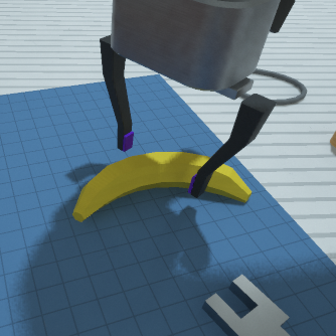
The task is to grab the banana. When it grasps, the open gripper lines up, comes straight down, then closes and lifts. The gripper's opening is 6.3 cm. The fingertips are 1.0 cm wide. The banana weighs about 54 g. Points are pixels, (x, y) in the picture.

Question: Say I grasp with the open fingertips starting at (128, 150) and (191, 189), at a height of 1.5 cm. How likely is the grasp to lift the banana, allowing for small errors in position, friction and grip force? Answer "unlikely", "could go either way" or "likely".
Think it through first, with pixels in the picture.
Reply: Way in: clear.
The fingers overlap it by 1.0 cm from their tips.
They meet a corner or a slope.
That's too steep for friction to hold.
Answer: unlikely
